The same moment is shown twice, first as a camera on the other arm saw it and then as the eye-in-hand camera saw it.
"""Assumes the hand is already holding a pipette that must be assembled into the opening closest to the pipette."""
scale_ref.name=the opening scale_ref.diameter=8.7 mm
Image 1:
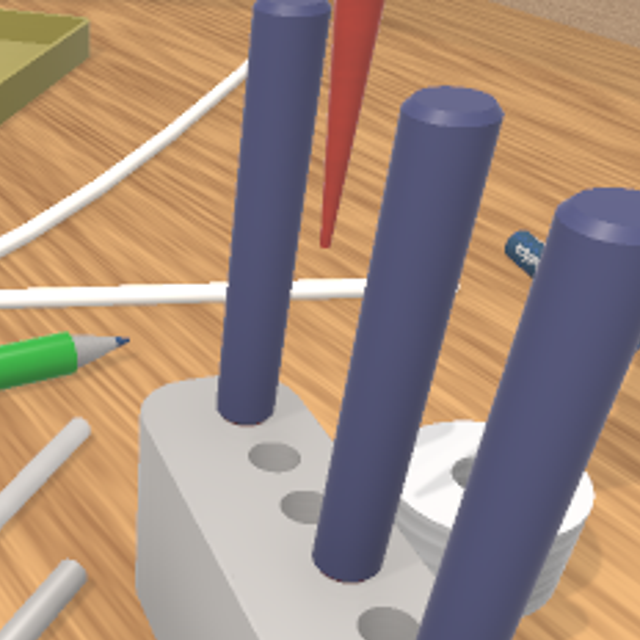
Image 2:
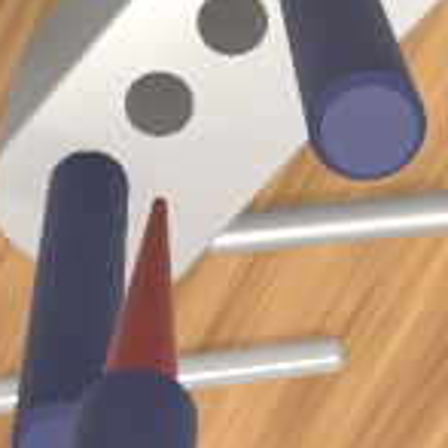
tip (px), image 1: (324, 246)
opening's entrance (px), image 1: (274, 457)
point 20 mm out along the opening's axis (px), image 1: (291, 345)
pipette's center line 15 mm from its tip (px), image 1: (342, 125)
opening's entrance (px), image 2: (159, 104)
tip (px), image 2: (159, 203)
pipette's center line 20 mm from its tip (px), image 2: (148, 303)
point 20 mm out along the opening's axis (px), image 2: (158, 168)
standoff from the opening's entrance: 36 mm
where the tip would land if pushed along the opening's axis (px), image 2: (160, 82)
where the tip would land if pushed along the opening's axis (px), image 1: (289, 463)
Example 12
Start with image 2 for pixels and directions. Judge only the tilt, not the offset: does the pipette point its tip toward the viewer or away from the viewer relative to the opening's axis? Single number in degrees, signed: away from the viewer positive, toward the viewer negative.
-3
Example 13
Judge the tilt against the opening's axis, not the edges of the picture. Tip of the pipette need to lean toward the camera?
No
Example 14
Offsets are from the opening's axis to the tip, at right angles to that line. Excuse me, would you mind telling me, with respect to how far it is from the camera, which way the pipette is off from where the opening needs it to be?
Too near the camera
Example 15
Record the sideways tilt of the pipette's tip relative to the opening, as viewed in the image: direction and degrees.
Right, 3°
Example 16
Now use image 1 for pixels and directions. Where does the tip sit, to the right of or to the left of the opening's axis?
right
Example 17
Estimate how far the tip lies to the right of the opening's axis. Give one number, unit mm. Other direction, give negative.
3
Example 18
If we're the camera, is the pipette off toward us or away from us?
toward us
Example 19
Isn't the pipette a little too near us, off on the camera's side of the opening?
Yes
